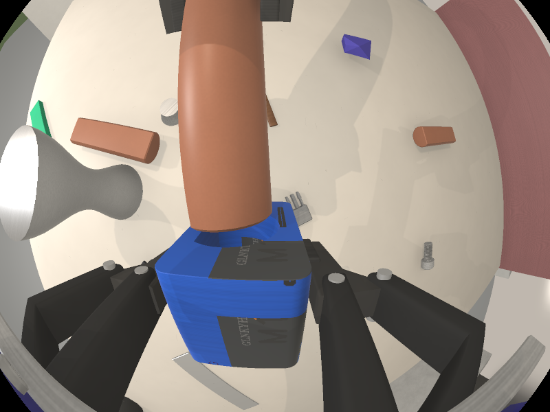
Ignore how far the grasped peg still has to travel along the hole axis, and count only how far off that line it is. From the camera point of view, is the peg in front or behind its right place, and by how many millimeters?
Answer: Behind, 3.8 mm

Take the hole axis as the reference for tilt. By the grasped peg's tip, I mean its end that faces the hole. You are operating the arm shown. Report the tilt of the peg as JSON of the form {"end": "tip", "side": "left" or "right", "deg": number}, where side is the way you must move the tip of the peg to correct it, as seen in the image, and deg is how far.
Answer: {"end": "tip", "side": "left", "deg": 3}

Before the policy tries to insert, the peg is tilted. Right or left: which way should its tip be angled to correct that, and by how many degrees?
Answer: Left, 3 degrees

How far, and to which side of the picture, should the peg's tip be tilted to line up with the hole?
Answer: 3° to the left

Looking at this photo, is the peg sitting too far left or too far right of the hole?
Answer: It's sitting too far left.
